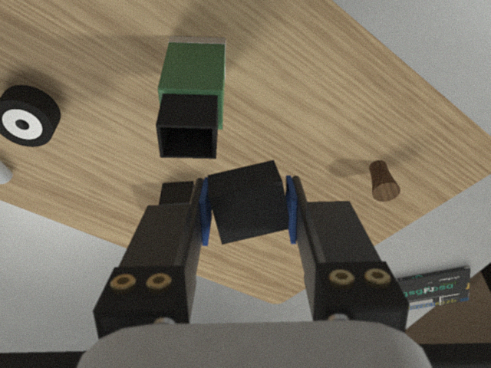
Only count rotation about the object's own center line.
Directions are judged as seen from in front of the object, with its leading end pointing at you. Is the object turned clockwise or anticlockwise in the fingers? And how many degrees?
clockwise, 10.4 degrees
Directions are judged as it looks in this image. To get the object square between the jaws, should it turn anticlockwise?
no
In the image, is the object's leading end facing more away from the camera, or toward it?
away
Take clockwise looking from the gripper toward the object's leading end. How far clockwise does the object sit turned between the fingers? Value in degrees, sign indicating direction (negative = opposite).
-10.4
